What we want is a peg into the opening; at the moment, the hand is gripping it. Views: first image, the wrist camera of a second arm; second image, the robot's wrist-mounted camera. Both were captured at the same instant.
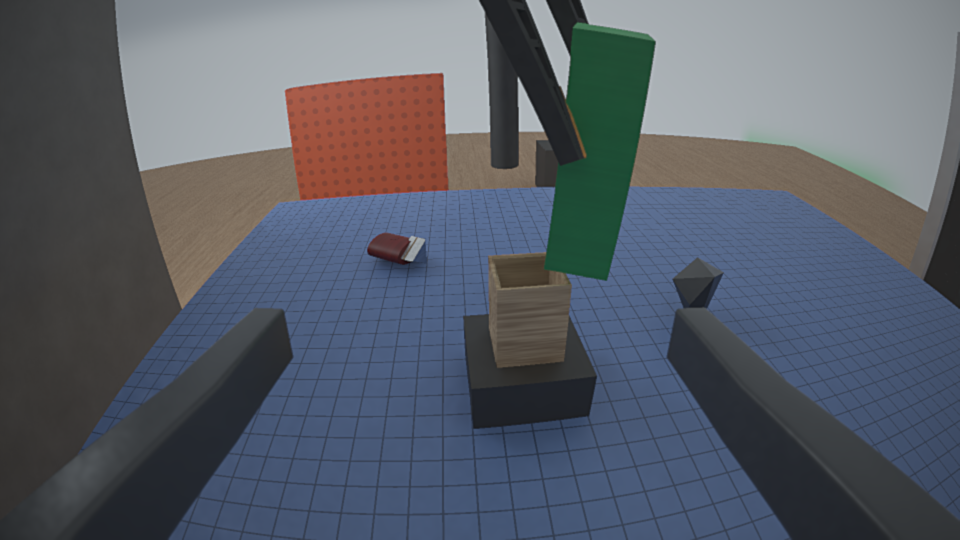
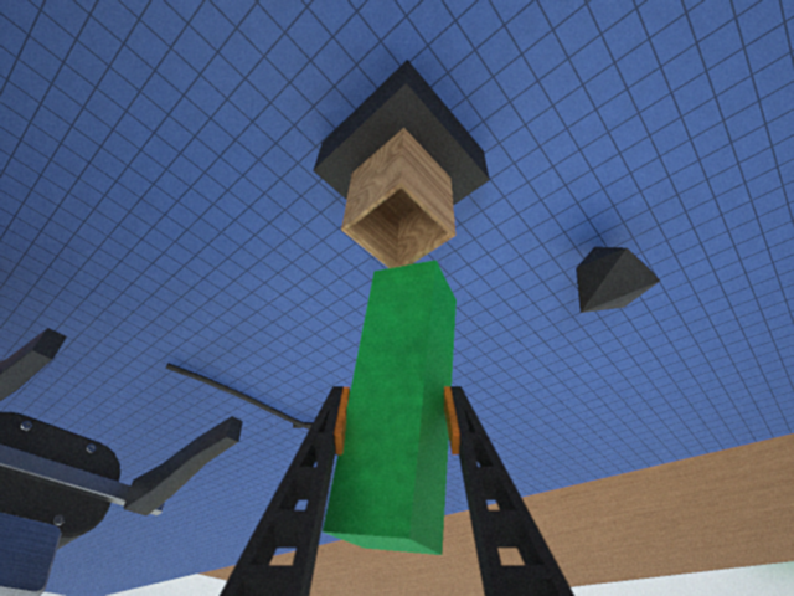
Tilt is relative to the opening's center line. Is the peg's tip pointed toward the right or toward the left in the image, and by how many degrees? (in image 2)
Toward the right, 5.1°
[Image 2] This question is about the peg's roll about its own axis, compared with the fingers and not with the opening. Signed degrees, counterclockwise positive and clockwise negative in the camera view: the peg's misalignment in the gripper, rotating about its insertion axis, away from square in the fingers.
23.2°
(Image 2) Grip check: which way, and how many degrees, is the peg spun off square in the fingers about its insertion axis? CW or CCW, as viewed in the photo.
CCW 23.2°
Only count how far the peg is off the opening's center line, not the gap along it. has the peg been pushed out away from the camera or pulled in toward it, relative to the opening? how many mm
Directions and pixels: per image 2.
pushed out away from the camera, 21.8 mm
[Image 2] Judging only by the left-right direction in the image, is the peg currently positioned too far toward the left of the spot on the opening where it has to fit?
No
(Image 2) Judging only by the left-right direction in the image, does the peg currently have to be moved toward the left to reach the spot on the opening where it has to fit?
Yes
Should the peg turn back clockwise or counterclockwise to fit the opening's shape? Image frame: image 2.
counterclockwise
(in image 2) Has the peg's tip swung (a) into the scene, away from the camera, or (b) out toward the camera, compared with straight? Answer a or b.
b
